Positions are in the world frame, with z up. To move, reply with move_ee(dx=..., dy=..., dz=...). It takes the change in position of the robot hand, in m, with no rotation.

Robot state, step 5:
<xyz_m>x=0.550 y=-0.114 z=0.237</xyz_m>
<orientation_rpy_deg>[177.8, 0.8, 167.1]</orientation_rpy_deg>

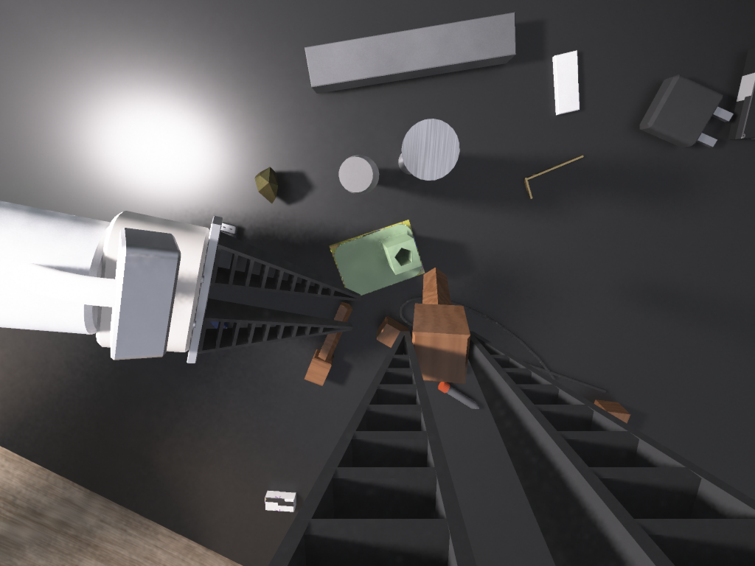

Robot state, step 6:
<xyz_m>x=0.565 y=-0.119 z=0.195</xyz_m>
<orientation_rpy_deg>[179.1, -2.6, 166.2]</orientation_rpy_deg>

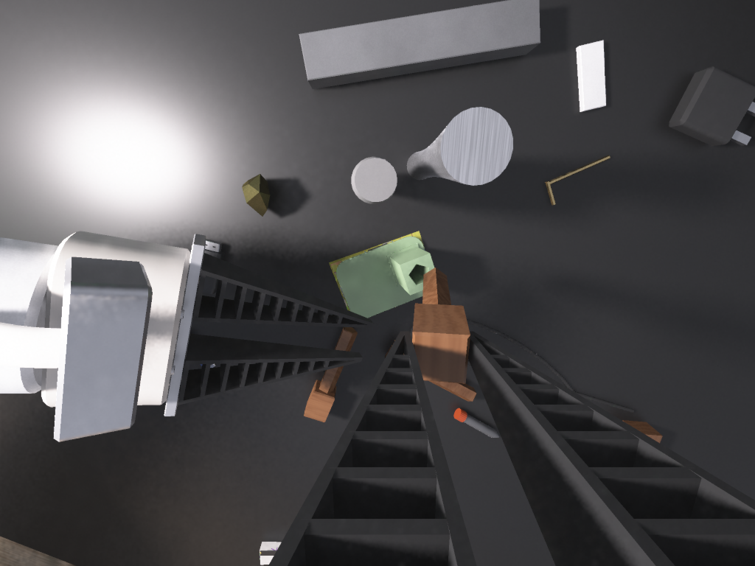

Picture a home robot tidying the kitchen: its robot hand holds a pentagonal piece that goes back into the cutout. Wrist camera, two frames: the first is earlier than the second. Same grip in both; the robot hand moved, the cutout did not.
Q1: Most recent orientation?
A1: [179.1, -2.6, 166.2]
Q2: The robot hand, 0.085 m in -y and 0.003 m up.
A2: move_ee(dx=0.000, dy=-0.085, dz=0.003)
